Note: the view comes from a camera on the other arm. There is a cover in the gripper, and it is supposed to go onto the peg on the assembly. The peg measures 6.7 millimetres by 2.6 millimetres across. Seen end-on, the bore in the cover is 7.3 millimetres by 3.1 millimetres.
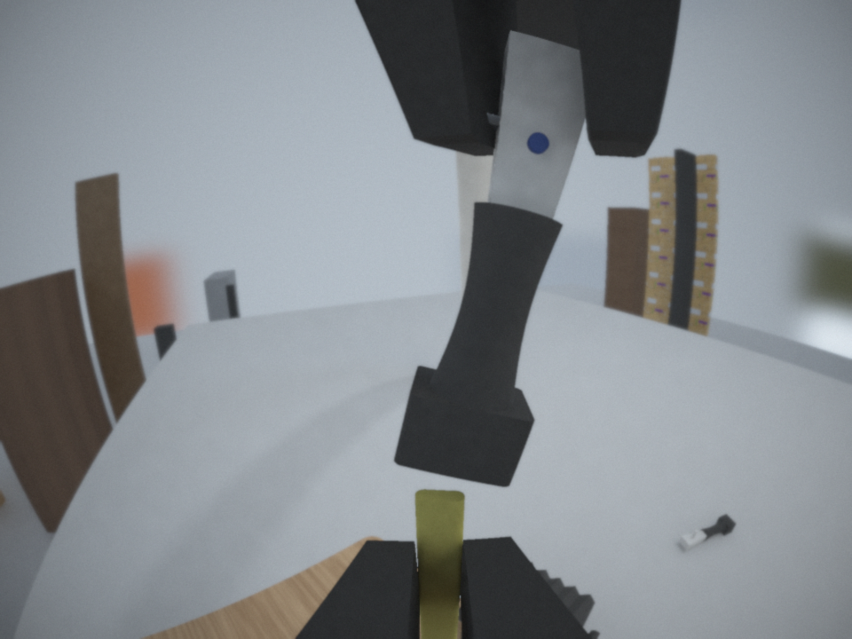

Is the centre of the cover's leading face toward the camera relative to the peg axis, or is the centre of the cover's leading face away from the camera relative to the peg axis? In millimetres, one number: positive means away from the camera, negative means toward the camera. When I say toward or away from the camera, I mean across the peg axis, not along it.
2.6
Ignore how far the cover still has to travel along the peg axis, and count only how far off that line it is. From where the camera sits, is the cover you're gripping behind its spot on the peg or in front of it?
Behind
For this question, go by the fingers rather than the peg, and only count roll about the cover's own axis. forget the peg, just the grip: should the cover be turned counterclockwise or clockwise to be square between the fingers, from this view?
clockwise
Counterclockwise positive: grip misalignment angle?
+24°
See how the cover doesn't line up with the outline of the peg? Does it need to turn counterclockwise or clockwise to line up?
clockwise
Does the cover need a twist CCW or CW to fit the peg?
It needs a 3° twist CW.
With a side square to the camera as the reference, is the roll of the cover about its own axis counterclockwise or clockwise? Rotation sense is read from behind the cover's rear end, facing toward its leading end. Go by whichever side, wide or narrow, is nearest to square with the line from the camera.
Counterclockwise
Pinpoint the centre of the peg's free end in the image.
[439, 495]
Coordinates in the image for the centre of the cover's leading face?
[452, 456]
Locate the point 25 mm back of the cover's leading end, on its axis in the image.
[504, 272]
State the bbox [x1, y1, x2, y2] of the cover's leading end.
[392, 425, 510, 489]
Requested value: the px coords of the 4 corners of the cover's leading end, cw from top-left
[403, 425], [501, 447], [510, 489], [392, 465]
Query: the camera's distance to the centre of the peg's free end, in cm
5.3 cm
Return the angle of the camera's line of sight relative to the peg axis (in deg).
53
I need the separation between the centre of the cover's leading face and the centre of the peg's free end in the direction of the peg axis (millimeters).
4.8
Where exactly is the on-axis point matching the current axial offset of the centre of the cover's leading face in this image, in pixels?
[439, 466]
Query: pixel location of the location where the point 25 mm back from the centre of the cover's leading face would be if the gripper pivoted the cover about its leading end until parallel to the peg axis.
[452, 265]
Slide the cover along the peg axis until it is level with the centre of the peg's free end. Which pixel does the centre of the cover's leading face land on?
[452, 484]
